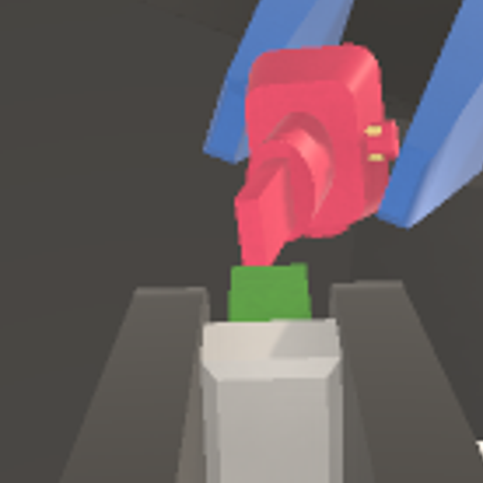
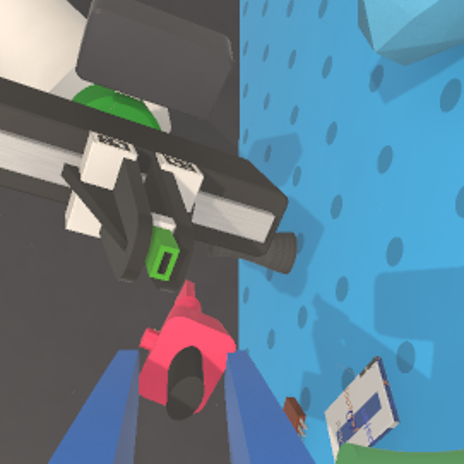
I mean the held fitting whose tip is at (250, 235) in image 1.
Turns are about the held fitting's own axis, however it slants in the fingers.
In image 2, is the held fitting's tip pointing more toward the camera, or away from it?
Away
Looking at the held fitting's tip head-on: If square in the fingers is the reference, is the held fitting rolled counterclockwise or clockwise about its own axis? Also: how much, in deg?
25° counterclockwise
